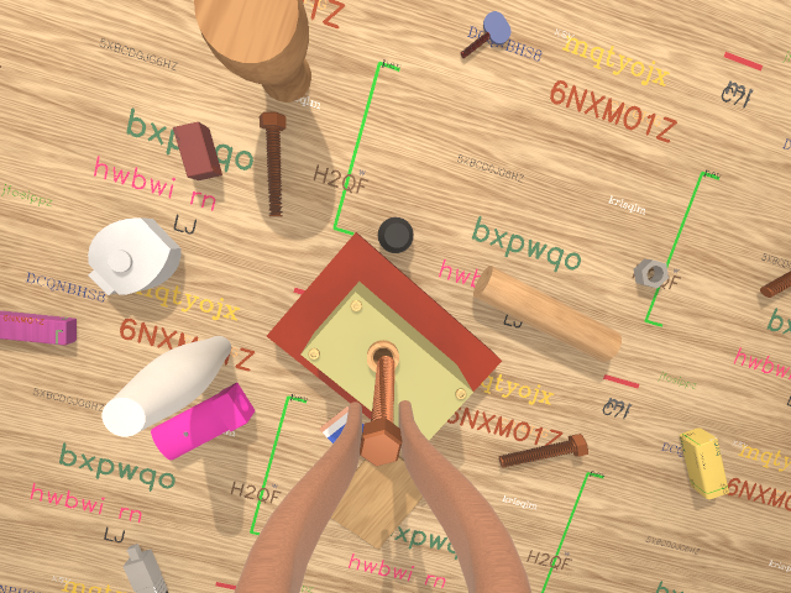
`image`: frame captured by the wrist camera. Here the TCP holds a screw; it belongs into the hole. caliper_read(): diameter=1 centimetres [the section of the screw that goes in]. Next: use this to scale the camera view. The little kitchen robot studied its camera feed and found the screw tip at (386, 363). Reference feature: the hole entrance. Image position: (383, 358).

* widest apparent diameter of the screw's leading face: 18 px
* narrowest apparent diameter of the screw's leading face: 15 px
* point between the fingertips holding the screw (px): (380, 416)
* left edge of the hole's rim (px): (373, 358)
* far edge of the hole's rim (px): (383, 367)
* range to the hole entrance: 23.3 cm
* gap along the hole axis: 8.6 mm
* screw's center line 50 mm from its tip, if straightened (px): (388, 401)
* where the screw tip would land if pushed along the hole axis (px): (385, 358)
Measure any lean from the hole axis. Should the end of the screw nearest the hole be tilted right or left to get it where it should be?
left
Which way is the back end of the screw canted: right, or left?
It's canted left.
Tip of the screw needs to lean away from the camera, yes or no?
Yes
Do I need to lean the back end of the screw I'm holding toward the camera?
Yes.
